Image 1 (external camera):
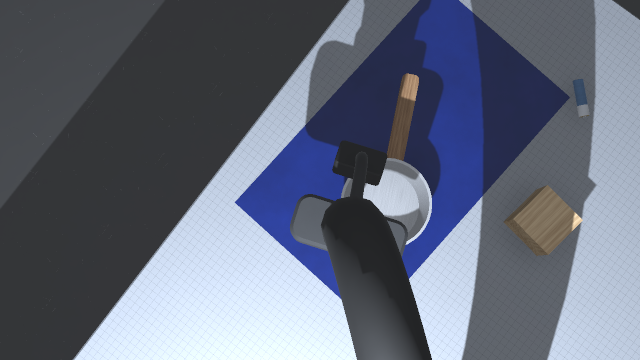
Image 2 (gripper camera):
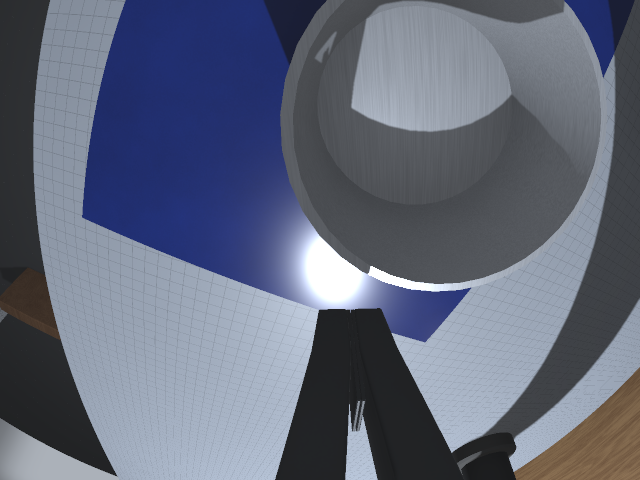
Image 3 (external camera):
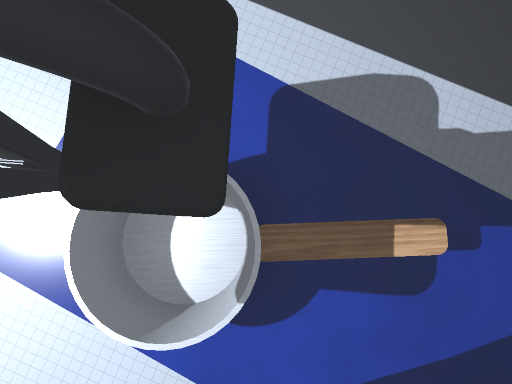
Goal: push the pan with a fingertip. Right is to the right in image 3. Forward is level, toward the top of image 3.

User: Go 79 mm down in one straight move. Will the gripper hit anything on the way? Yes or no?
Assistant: Yes
